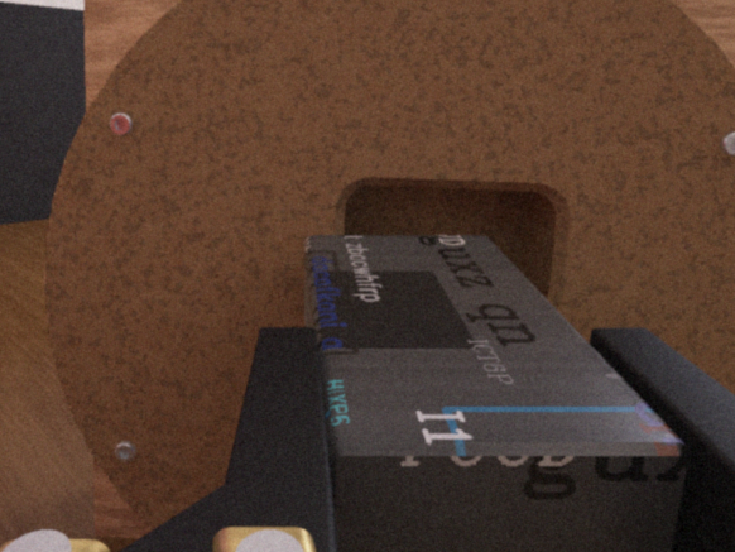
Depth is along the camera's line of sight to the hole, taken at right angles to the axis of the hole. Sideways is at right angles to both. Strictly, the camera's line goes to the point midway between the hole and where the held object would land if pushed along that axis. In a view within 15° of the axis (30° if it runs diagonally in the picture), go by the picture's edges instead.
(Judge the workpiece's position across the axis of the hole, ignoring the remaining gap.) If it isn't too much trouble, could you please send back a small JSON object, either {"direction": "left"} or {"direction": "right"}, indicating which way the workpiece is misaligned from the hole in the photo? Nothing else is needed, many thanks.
{"direction": "left"}
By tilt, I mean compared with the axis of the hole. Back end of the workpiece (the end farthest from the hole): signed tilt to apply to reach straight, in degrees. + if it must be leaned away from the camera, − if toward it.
-7.2°
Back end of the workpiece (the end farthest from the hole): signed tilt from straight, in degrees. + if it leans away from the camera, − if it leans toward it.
7.2°
